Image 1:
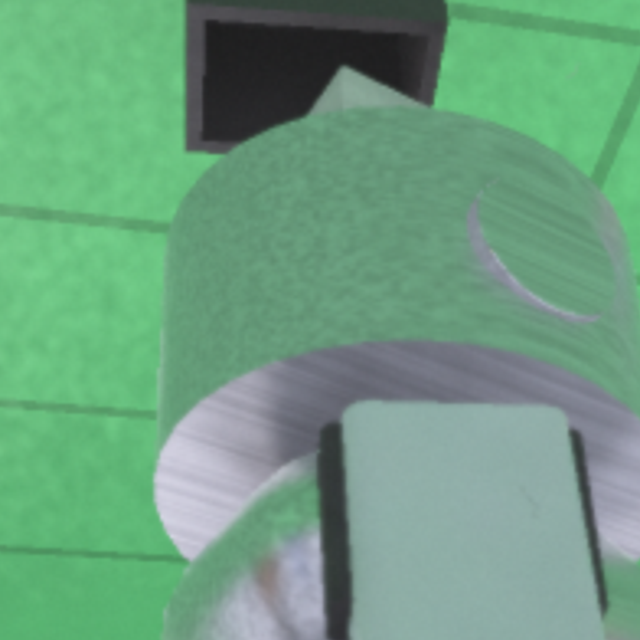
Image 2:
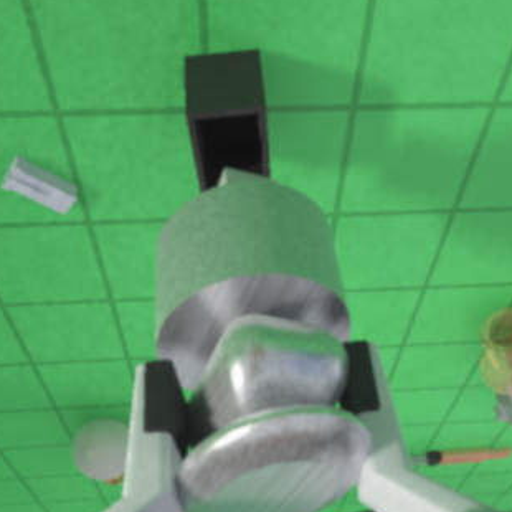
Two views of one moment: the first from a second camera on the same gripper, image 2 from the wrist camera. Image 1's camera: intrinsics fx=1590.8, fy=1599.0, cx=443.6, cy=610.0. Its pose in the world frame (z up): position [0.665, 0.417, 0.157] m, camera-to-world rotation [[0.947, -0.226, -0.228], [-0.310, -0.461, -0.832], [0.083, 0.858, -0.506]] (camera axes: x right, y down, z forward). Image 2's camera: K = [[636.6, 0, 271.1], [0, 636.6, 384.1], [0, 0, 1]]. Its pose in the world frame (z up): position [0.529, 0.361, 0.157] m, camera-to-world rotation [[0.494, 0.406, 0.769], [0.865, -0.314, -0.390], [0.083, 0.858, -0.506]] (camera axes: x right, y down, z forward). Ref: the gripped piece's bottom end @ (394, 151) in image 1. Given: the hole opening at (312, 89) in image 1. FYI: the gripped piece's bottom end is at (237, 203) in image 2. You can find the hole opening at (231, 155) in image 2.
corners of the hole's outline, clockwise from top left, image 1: (204, 19), (429, 35), (409, 152), (201, 141)
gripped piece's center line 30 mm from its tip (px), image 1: (408, 373)
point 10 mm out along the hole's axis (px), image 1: (316, 157)
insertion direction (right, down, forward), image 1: [-0.08, -0.86, 0.51]
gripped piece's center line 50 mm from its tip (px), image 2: (256, 361)
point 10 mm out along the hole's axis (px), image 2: (233, 182)
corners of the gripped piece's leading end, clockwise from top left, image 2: (225, 167), (275, 179), (248, 235), (202, 225)
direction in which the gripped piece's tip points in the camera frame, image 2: [-0.11, -0.84, 0.53]
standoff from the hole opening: 9 mm
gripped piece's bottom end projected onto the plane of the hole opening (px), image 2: (236, 179)
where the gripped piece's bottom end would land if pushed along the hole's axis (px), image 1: (388, 91)

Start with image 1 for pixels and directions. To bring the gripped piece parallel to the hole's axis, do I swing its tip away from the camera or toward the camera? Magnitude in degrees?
toward, 2 degrees

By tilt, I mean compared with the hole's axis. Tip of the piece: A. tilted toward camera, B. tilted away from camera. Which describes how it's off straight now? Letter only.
B

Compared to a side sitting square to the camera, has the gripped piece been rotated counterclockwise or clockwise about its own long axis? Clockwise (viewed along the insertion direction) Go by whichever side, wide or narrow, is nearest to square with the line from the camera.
clockwise

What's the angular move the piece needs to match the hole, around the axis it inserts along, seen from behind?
25 degrees counterclockwise

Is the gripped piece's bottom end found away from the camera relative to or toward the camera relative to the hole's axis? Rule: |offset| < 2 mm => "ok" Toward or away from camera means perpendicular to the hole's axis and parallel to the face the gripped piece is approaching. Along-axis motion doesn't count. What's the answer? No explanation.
ok

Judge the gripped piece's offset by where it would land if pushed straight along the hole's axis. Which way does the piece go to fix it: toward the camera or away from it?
Toward the camera, 1 mm.

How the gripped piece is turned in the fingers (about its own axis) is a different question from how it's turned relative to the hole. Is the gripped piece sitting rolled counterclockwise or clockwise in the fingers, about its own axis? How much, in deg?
clockwise, 24 degrees

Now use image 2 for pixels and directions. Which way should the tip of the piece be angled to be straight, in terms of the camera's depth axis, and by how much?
Toward the camera, 2°

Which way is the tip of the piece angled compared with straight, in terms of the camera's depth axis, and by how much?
Away from the camera, 2°
